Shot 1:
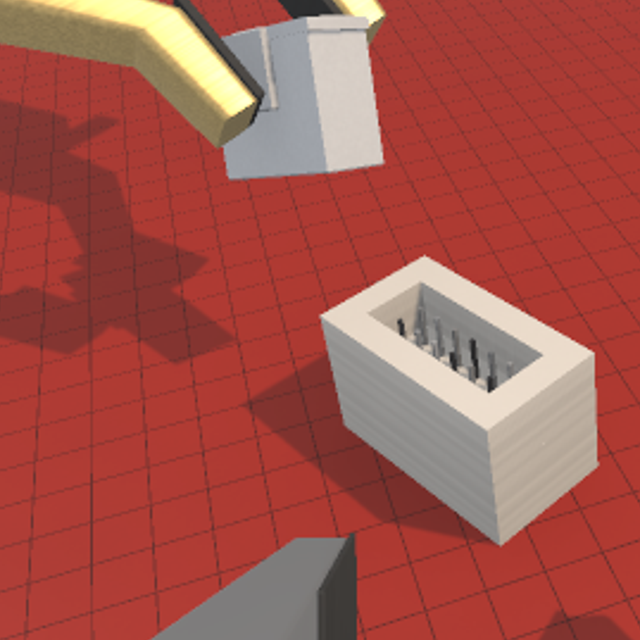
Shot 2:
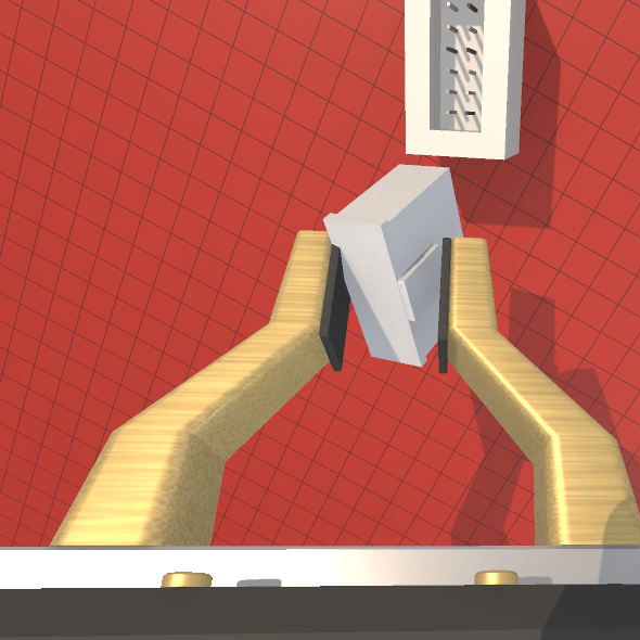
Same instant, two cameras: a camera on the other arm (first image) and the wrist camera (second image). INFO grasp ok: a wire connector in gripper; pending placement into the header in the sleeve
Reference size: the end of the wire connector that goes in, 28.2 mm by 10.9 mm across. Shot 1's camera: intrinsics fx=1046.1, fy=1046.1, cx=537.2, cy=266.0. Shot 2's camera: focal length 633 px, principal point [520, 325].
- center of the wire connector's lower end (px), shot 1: [303, 172]
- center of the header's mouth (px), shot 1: [452, 333]
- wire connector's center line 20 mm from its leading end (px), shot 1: [284, 48]
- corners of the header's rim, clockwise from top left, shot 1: [366, 313], [420, 281], [543, 354], [488, 393]
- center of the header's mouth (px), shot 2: [456, 59]
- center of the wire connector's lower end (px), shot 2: [439, 231]
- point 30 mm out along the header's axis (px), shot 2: [415, 44]
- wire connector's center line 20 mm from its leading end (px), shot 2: [385, 287]
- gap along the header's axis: 17 mm
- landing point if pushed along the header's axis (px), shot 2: [458, 218]
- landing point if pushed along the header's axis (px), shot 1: [321, 257]

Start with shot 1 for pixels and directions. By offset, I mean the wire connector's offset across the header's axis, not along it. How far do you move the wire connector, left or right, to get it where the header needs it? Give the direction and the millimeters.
19 mm right

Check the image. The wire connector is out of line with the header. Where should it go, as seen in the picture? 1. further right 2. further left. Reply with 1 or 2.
1

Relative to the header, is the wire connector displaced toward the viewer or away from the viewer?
Away from the viewer

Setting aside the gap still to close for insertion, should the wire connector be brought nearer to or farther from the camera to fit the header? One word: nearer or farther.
nearer

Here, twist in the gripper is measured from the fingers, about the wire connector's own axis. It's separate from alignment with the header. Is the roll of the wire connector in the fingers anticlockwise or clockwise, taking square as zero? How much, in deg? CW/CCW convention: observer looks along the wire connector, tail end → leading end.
anticlockwise, 13°

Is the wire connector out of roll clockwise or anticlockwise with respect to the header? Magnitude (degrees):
anticlockwise, 5°

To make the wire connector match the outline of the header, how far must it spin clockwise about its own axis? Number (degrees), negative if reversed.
+5

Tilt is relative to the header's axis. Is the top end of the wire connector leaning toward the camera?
No

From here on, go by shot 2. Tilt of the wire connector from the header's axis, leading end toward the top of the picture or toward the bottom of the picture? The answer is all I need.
up

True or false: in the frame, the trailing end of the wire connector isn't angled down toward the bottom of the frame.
False

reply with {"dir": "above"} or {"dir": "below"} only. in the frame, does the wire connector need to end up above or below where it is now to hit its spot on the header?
{"dir": "above"}

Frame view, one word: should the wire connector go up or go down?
up

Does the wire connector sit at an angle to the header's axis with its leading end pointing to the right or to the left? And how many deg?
right, 17°

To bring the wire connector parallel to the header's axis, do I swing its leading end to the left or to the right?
left
